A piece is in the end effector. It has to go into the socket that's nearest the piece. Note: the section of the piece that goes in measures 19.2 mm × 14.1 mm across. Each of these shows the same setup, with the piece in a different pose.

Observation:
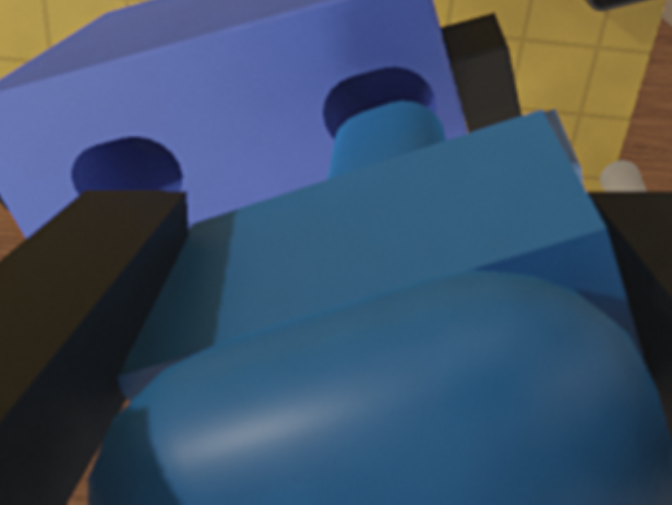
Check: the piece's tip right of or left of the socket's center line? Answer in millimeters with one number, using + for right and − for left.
+2

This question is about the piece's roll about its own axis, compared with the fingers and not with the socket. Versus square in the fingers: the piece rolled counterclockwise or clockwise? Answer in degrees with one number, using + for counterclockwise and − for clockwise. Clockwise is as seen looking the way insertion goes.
+20.6

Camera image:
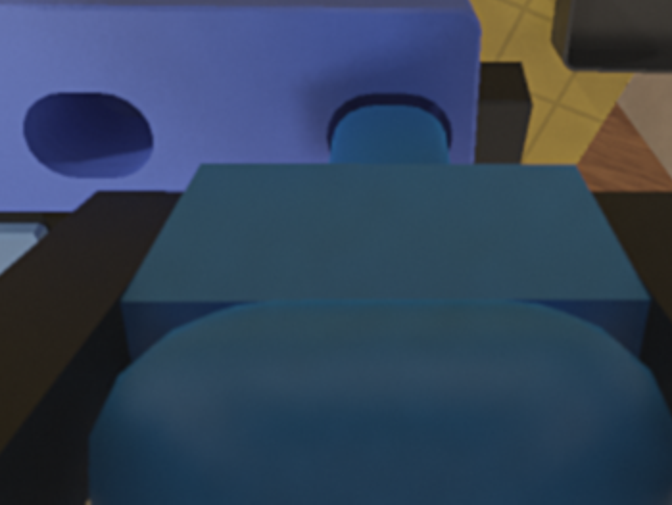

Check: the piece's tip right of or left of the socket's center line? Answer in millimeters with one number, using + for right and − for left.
0

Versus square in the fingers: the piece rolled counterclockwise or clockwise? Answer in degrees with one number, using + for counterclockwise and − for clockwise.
0.0

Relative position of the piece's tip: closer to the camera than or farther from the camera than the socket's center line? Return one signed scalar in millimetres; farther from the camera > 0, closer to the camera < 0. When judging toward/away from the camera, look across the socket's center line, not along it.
0

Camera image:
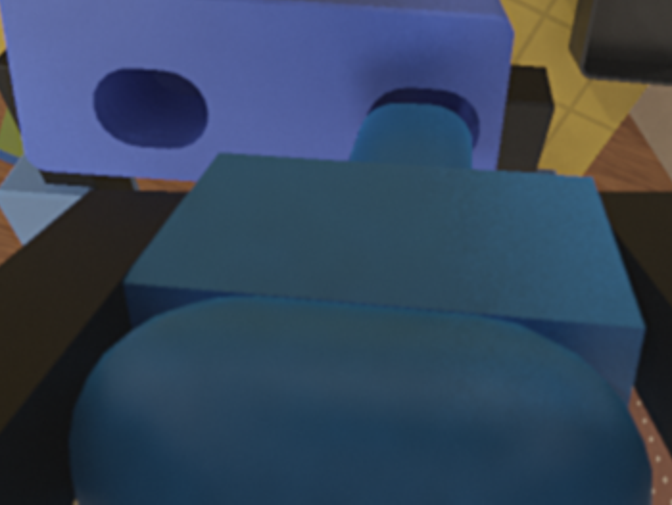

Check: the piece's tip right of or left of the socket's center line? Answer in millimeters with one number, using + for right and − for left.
-1

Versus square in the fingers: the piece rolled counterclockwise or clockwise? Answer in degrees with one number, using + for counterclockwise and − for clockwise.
+0.1

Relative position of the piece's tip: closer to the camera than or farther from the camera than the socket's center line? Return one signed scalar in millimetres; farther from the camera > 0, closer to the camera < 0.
-3

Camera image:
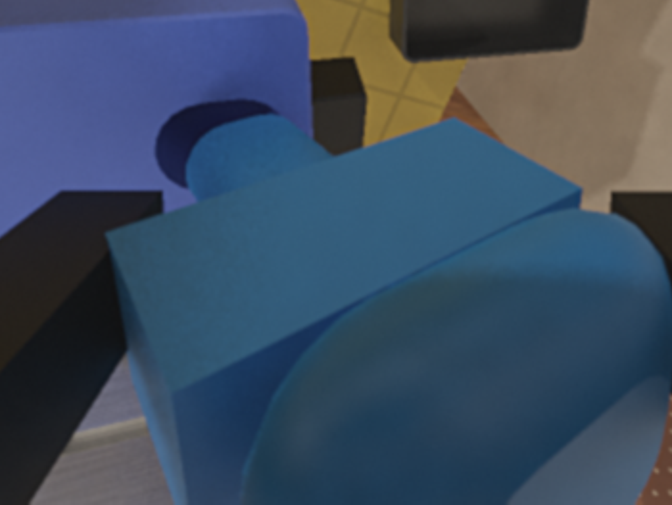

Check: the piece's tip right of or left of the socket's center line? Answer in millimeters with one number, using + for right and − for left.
+3

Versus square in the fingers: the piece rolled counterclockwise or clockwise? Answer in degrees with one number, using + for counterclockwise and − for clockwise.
+0.3

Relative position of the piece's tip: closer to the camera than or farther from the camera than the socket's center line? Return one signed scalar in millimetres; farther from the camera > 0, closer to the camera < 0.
0

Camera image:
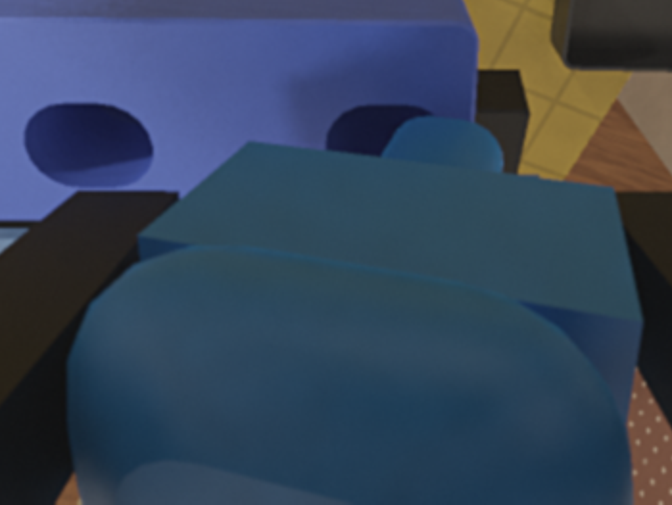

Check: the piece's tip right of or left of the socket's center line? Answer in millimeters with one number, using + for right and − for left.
+10

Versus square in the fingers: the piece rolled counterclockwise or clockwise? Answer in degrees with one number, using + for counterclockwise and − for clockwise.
-0.7

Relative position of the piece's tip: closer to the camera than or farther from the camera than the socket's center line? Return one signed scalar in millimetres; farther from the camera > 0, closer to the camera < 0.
+1

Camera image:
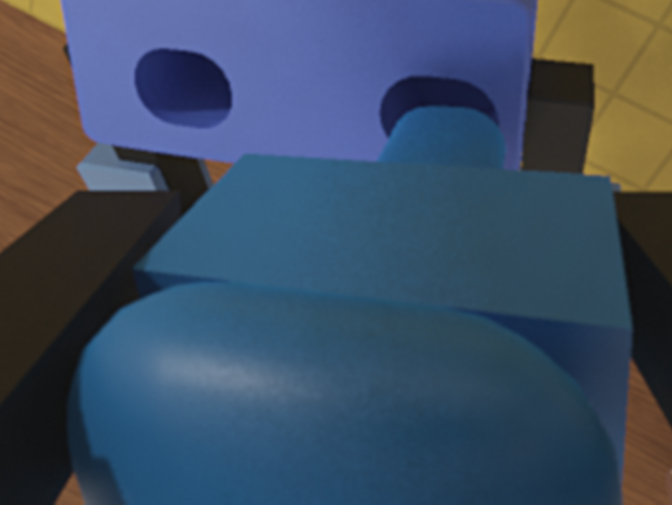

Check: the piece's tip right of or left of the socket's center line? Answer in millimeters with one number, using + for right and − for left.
+3

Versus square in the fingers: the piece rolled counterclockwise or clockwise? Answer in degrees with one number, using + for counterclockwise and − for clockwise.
+5.2

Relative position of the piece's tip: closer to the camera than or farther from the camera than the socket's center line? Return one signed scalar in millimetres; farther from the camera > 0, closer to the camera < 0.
0

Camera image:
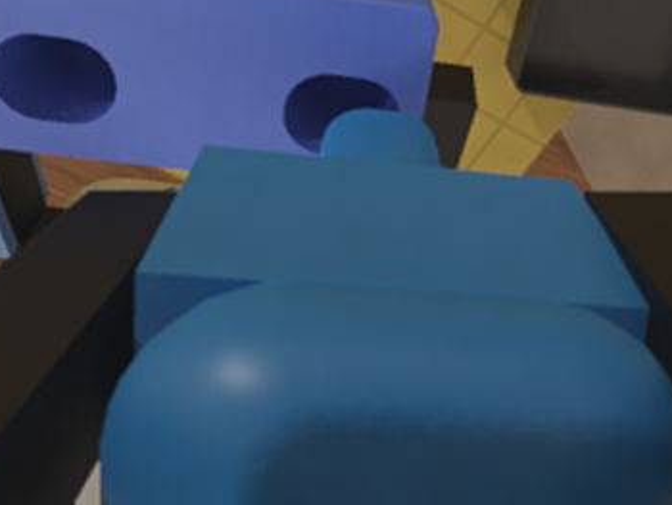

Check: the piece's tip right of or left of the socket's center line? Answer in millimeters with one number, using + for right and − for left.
+7

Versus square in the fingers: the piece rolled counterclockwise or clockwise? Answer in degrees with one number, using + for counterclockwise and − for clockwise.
-7.8

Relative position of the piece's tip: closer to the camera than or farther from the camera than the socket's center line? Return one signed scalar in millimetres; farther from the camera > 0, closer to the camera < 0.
0
